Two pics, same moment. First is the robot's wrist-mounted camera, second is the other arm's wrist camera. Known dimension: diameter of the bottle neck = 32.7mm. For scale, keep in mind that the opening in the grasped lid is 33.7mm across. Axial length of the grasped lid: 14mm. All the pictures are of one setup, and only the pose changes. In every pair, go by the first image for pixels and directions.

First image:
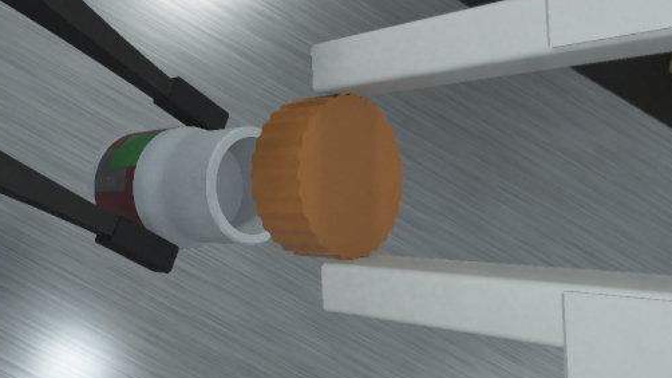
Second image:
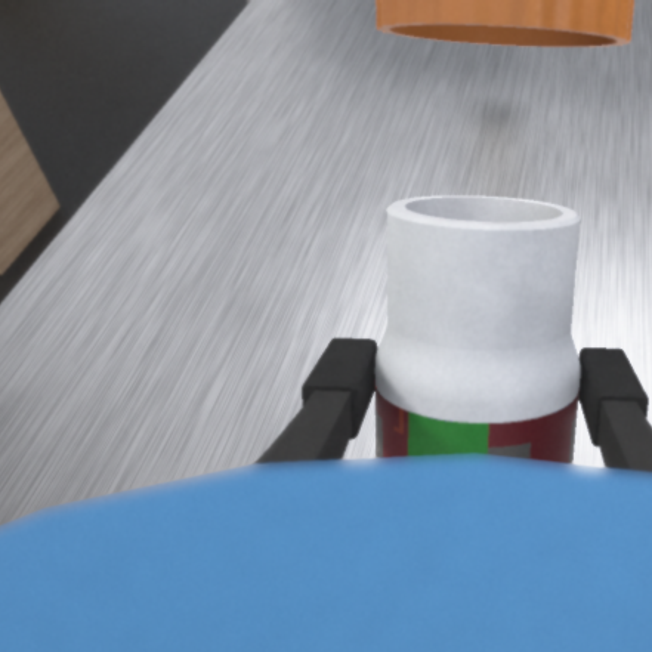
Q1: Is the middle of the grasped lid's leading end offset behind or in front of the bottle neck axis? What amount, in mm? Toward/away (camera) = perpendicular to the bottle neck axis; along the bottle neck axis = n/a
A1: 7.2 mm in front
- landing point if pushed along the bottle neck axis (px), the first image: x=233, y=180

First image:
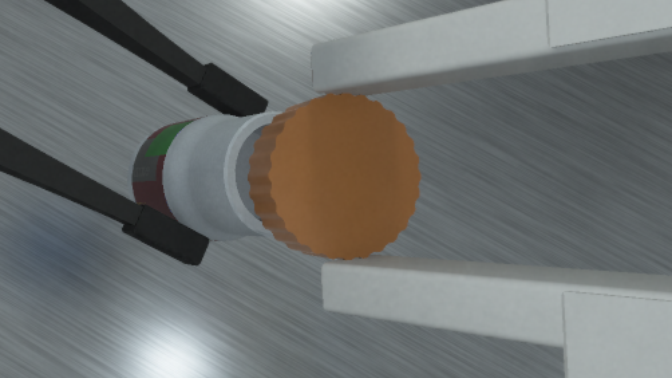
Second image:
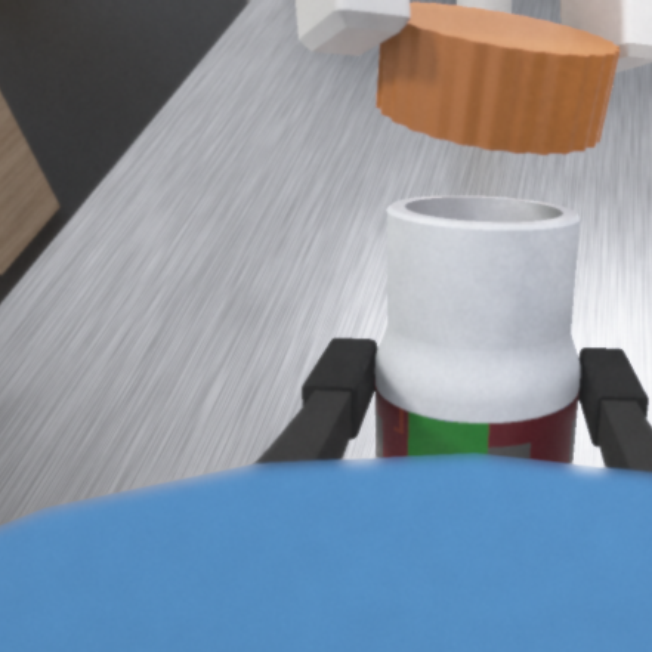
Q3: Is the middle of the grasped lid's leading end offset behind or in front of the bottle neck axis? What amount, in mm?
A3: 1.8 mm behind
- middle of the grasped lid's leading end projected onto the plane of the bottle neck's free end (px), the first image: x=285, y=179

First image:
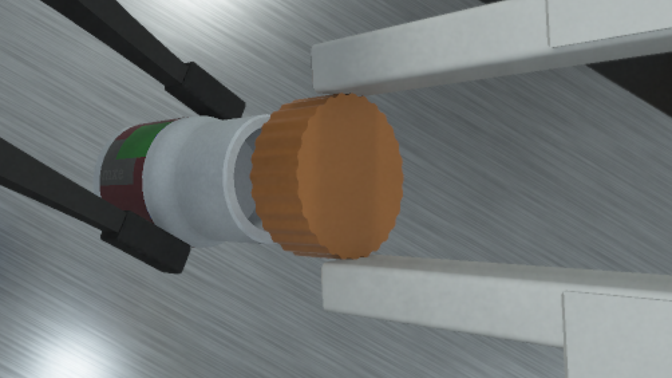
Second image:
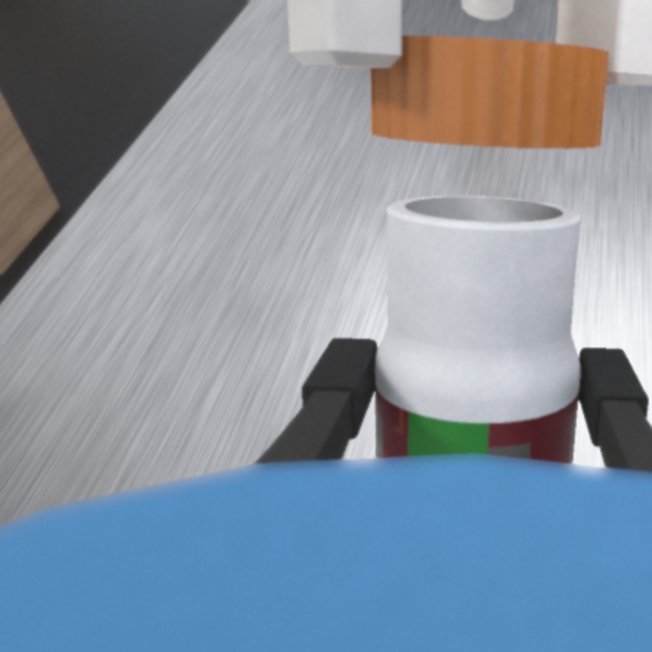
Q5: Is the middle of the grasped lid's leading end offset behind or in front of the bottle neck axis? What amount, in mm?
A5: 0.0 mm
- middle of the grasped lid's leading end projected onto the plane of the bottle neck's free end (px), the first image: x=273, y=178

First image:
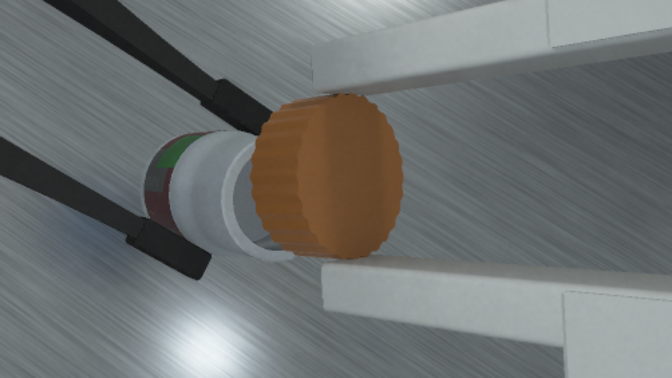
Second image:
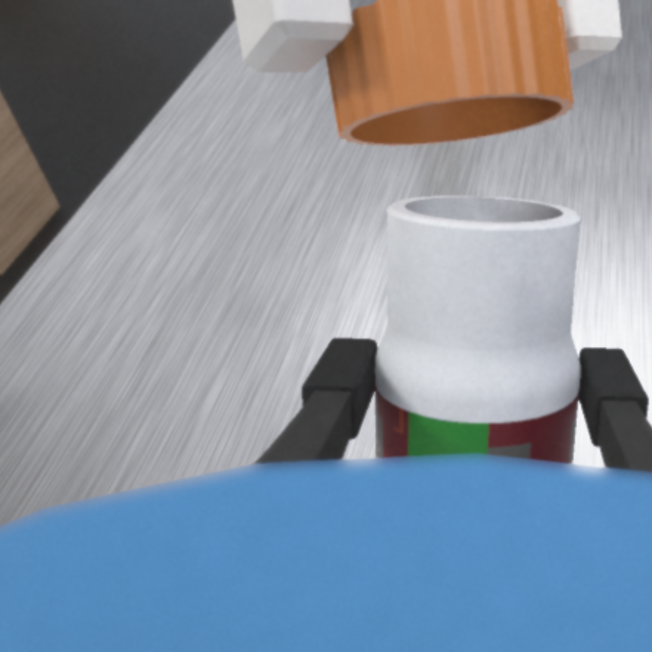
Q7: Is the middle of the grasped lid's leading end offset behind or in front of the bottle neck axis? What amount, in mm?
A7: 0.8 mm in front
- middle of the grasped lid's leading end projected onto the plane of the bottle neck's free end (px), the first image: x=278, y=176

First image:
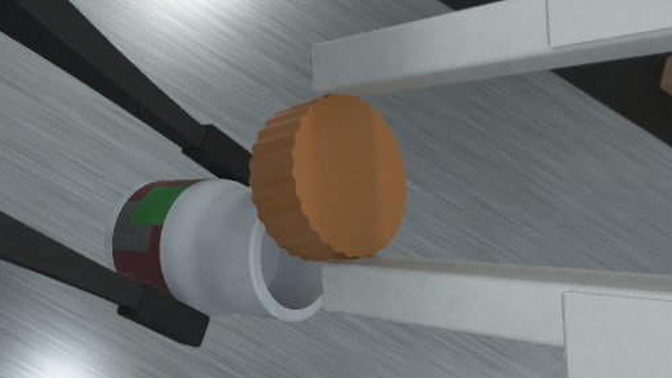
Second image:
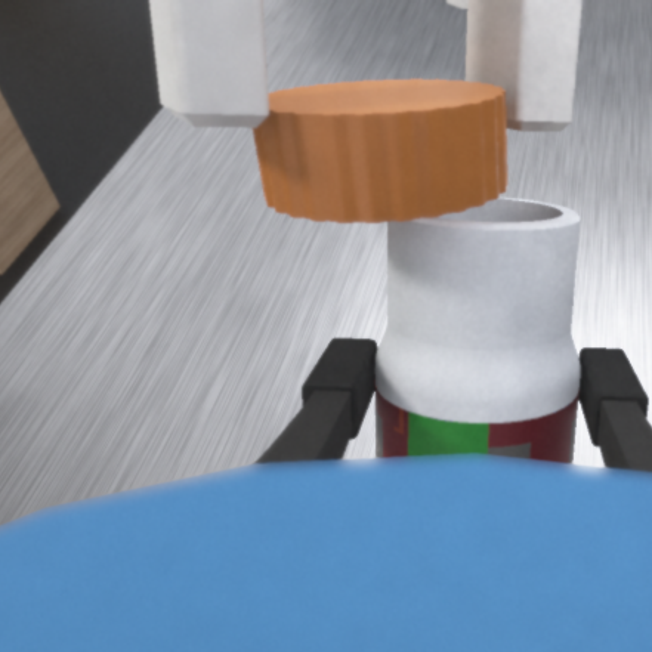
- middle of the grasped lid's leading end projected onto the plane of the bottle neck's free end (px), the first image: x=297, y=183
